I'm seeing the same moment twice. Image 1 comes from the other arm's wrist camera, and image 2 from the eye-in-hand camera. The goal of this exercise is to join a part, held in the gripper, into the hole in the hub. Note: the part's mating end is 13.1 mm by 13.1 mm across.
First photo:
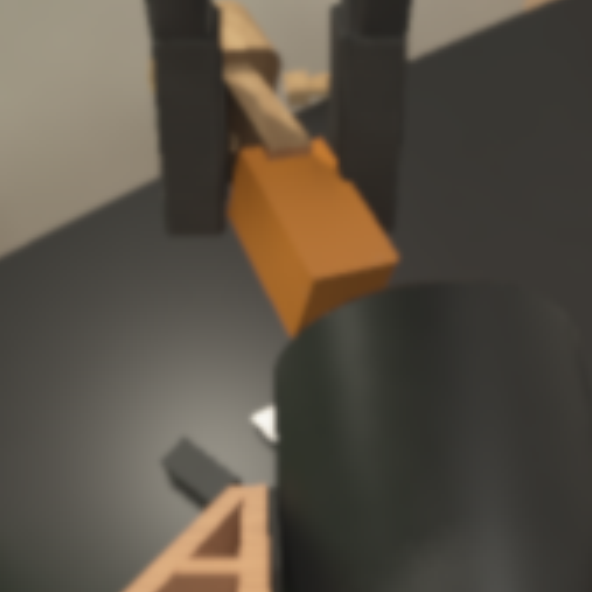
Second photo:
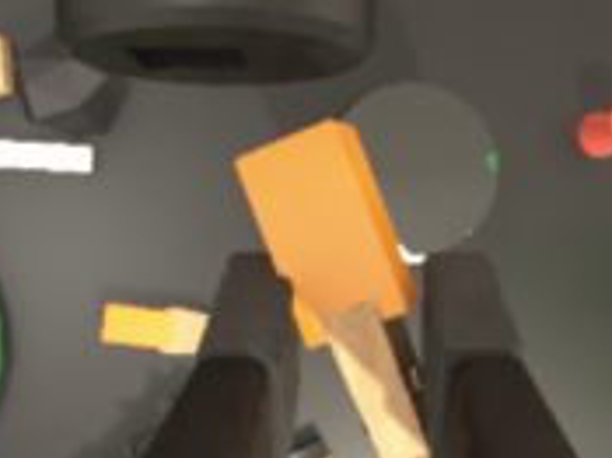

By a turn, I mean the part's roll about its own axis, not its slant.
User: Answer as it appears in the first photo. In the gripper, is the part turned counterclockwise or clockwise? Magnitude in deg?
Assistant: 11 degrees clockwise
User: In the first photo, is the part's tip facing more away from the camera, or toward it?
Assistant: Toward
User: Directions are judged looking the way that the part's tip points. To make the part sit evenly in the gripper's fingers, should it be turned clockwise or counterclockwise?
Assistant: Clockwise
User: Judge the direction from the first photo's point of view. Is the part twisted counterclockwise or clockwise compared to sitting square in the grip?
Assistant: Clockwise
